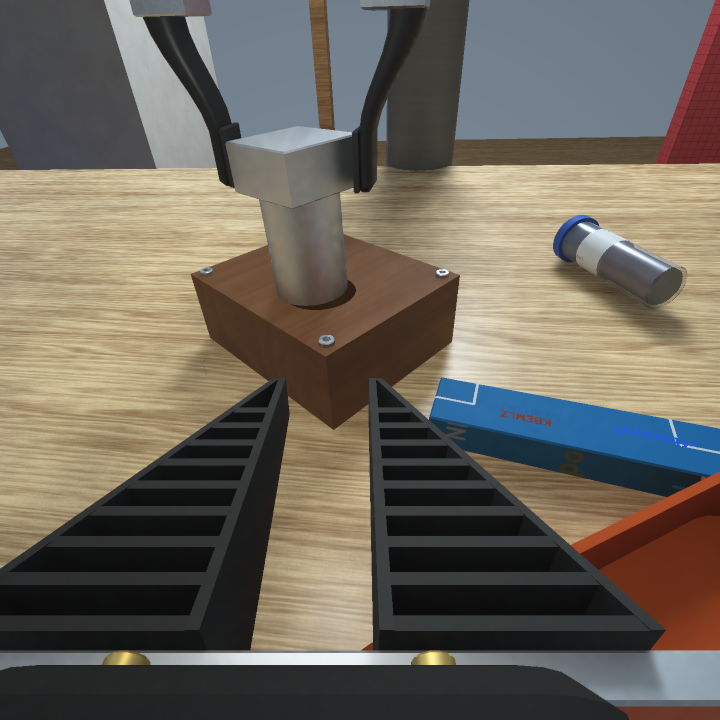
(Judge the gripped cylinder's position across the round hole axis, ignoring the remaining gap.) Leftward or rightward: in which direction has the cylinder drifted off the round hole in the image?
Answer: Leftward

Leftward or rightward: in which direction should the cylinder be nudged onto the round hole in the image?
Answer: Rightward

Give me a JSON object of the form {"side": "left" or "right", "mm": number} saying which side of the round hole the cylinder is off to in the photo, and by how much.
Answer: {"side": "left", "mm": 3.2}

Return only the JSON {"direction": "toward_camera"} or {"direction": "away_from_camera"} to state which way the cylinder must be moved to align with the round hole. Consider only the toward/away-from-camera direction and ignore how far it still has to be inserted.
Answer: {"direction": "toward_camera"}

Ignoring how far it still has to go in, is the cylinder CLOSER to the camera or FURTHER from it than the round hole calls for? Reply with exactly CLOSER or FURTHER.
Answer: FURTHER

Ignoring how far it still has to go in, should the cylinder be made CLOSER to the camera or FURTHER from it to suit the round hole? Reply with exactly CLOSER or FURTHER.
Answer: CLOSER
